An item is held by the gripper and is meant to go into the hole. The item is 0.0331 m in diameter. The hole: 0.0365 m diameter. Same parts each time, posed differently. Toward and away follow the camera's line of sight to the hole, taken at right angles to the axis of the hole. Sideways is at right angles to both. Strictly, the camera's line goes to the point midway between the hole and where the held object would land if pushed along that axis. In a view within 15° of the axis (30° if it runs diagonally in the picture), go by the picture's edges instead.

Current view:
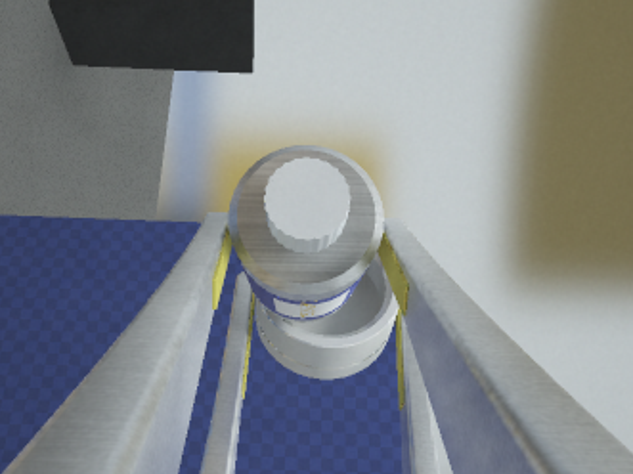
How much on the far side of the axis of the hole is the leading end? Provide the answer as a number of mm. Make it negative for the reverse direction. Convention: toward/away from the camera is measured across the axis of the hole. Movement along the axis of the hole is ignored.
-1.1
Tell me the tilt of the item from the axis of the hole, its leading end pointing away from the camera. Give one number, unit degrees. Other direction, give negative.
+22
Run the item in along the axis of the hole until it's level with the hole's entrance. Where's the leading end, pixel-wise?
[301, 279]

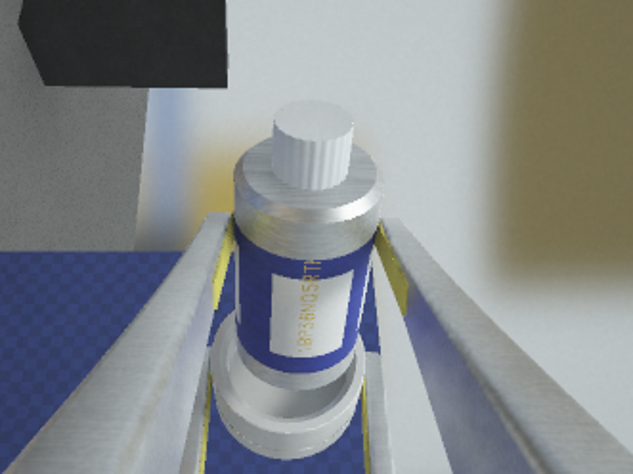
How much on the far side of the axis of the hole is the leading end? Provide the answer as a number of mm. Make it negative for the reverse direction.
-1.9
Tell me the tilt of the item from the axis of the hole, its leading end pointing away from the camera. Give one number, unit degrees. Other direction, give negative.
-11
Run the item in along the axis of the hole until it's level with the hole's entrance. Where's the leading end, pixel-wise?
[293, 362]

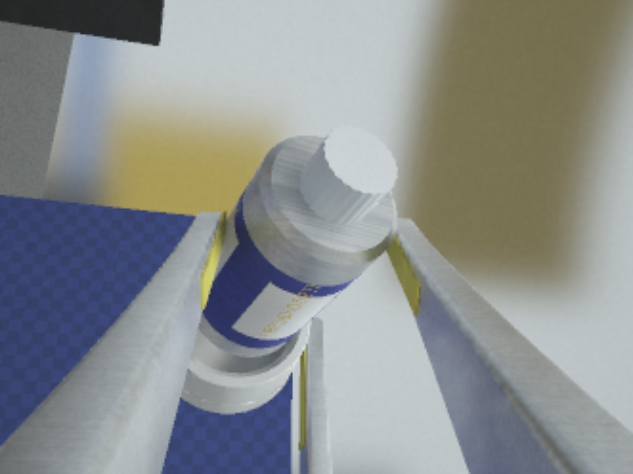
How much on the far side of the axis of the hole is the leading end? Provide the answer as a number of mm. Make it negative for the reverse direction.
-0.8
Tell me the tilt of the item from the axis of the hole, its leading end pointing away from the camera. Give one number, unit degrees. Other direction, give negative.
0
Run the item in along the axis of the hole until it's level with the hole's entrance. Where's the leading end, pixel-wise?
[238, 315]

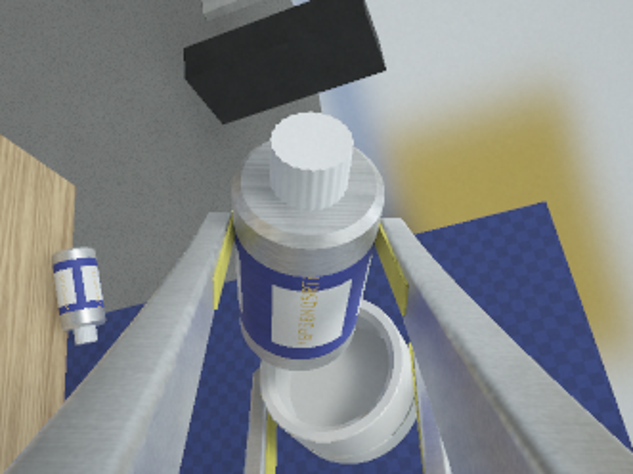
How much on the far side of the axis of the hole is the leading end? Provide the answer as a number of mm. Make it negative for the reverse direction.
+7.7
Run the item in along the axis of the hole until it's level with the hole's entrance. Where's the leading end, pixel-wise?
[317, 343]

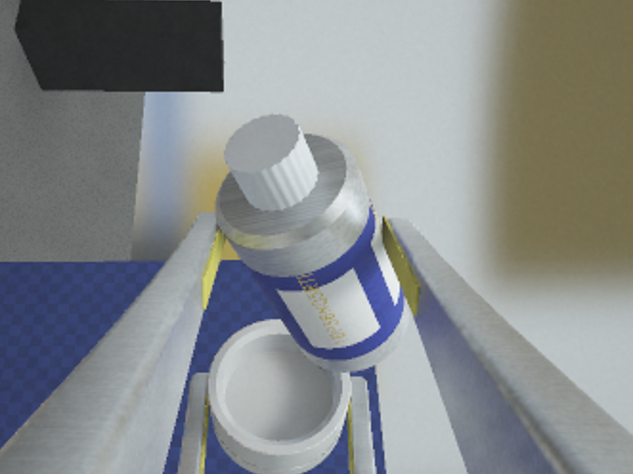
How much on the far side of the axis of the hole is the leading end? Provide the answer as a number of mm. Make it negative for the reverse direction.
+7.3
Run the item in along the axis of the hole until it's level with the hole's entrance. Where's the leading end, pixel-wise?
[341, 370]

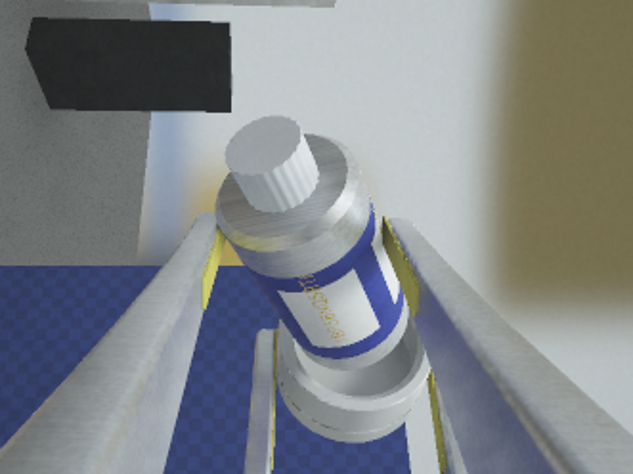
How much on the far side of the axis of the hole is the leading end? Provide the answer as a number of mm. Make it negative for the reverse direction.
+0.5
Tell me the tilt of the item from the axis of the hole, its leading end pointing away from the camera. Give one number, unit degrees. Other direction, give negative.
+6
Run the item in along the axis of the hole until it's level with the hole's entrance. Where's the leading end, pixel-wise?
[348, 332]

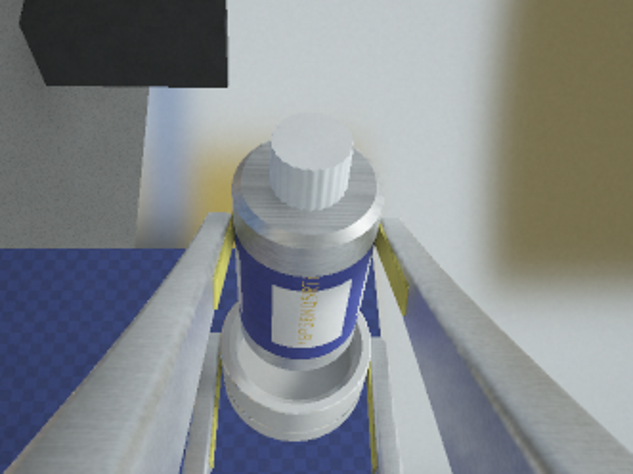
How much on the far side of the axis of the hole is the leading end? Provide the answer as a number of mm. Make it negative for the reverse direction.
0.0
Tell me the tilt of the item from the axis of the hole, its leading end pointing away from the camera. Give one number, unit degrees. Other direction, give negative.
0
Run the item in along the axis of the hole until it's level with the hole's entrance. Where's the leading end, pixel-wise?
[295, 340]

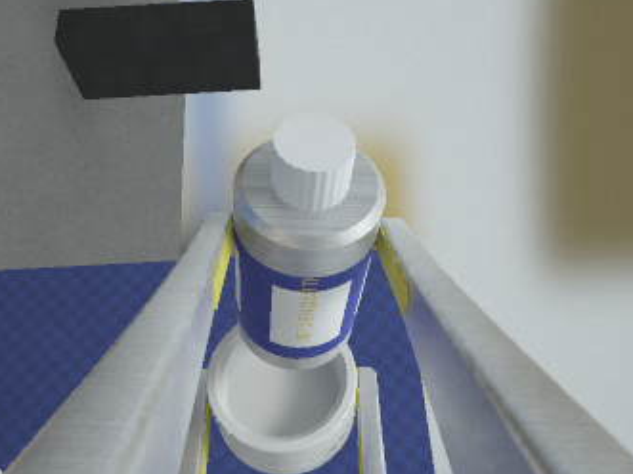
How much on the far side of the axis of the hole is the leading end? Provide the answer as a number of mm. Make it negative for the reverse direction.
+8.1
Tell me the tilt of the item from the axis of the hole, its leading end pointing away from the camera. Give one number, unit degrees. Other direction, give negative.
+1
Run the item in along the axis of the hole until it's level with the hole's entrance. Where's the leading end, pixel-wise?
[297, 348]
